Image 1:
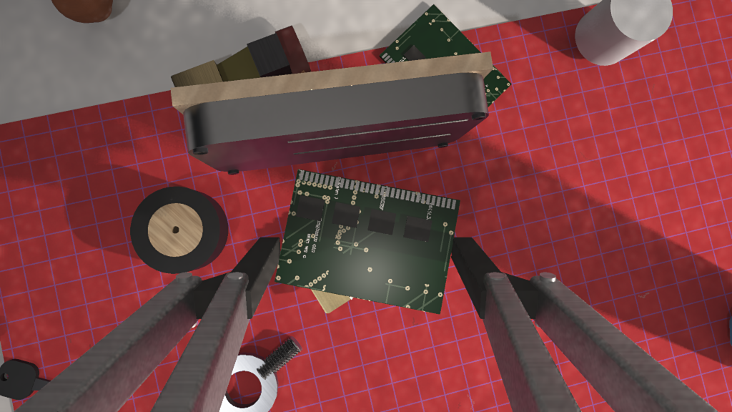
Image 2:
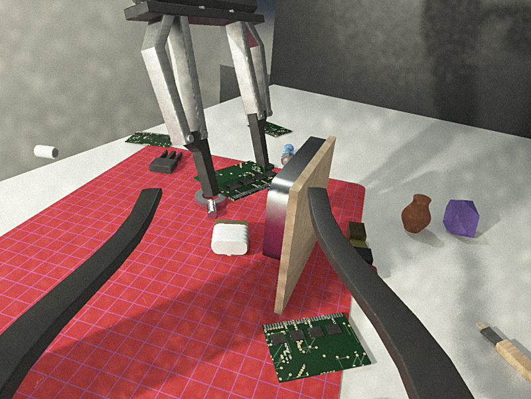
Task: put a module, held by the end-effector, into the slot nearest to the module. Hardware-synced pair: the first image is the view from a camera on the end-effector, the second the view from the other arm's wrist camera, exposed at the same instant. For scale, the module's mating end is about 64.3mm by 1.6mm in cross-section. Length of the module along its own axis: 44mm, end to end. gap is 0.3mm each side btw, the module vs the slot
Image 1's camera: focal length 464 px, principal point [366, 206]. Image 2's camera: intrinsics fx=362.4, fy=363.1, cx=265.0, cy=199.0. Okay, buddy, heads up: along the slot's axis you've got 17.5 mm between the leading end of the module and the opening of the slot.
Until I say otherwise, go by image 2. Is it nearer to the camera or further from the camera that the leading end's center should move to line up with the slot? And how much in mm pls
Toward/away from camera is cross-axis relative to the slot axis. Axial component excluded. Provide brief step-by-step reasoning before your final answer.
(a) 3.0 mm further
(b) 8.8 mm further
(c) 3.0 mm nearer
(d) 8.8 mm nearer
Image 2: leading end at [263, 188], slot at [283, 203]
Image 1: leading end at [378, 184], slot at [373, 143]
Let g be the gap along the axis, d the offset away from image 2's camera, and s the offset downward in image 2
s ≈ -6.9 mm
In image 2 it looks 17.7 mm out along the axis: 0.97 g - 0.24 d = 17.7
In image 1 it looks -0.2 mm across the axis (right is positive): -0.91 d + 0.42 s = -0.2
Solving: g = 17.5 mm, d = -3.0 mm
=> a
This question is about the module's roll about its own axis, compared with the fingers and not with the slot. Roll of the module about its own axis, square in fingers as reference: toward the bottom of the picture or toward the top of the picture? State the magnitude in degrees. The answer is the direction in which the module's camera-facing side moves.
0°
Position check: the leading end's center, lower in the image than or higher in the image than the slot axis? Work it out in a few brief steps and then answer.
Leading end at [263, 188], slot at [283, 203]
Gap along the axis ≈ 17.5 mm
Pushed straight in, it lands at [285, 194]
Its miss has a component of 9.2 px toward the top of the picture
Scale that way ≈ 1.33 px/mm
Offset = 9.2 / 1.33 = 6.9 mm
=> Higher
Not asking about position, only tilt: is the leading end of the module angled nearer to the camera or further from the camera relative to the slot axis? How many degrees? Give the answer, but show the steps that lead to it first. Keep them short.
Leading end at [263, 188]
30 mm back along its center line: [236, 174]
If it were straight, that would be at [228, 179]
The difference has a component of 4.0 px further from the camera
At about 0.48 px/mm, that's 4.0 / 0.48 = 8.3 mm
Its rear end leans asin(8.3 / 30) = 16° that way, so its leading end points nearer to the camera
=> 16° nearer
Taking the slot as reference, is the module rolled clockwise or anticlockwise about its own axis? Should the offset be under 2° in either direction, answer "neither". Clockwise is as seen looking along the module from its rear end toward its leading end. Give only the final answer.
Anticlockwise
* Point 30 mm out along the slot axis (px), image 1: [384, 216]
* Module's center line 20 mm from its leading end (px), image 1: [369, 235]
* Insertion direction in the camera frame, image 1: [-0.14, -0.99, 0.05]
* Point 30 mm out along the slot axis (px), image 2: [247, 193]
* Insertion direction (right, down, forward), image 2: [0.92, 0.25, -0.29]
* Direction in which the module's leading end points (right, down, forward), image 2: [0.75, 0.39, -0.53]
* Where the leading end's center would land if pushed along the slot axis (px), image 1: [372, 140]
